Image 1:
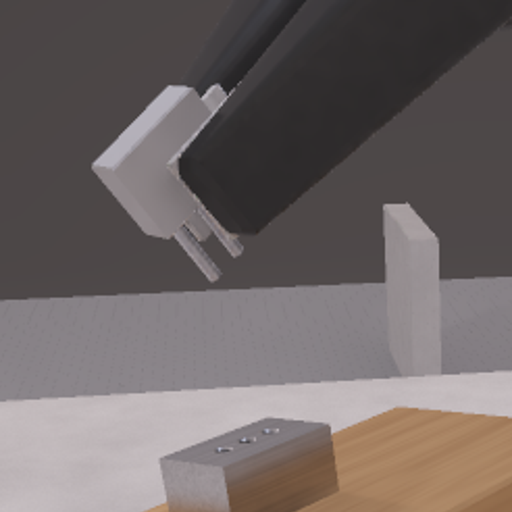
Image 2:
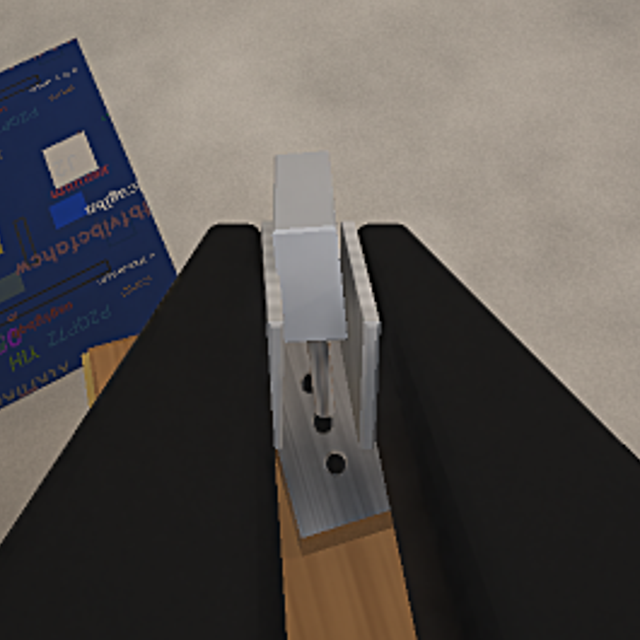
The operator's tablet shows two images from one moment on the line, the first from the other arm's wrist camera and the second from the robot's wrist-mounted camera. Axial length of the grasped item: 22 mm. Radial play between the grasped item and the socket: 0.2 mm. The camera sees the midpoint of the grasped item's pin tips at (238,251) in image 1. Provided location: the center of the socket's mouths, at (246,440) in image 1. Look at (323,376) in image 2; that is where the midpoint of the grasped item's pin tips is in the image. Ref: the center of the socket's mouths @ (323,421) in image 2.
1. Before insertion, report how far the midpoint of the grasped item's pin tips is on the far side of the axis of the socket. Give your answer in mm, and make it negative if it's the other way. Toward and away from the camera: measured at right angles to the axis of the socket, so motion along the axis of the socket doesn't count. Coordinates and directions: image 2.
-3.4
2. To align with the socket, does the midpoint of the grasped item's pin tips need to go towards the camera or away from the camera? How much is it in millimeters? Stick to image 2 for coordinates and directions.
Away, 3.4 mm
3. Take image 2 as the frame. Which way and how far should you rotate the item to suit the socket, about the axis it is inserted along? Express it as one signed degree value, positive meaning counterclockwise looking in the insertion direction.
+15°
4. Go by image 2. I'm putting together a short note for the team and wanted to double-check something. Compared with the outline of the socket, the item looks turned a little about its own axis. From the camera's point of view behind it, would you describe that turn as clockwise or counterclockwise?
Clockwise
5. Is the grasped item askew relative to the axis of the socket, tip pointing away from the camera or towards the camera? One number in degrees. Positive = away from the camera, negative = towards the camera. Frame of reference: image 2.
-34
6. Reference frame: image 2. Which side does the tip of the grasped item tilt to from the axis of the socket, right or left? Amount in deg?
Right, 7°
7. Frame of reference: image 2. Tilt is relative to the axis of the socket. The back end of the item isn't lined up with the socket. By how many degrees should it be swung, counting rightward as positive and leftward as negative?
+7°
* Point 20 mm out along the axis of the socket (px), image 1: (224,308)
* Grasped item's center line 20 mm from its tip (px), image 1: (151,139)
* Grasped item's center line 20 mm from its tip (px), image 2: (304,207)
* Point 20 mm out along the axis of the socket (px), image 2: (325,368)
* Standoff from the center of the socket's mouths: 27.5 mm
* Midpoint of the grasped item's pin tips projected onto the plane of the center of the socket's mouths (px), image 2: (320,449)
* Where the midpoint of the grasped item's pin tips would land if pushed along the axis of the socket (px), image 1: (267,435)
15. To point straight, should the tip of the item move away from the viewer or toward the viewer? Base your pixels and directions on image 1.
toward
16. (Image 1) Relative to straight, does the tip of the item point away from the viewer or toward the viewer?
away
